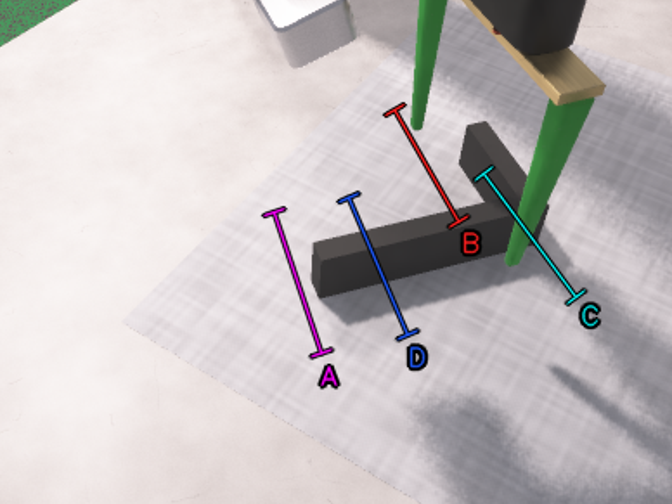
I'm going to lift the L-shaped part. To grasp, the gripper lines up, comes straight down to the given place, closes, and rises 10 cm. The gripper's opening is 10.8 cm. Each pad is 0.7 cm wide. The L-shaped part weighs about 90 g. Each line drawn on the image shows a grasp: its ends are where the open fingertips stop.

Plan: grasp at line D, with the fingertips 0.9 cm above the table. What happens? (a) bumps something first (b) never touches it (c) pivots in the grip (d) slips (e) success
e
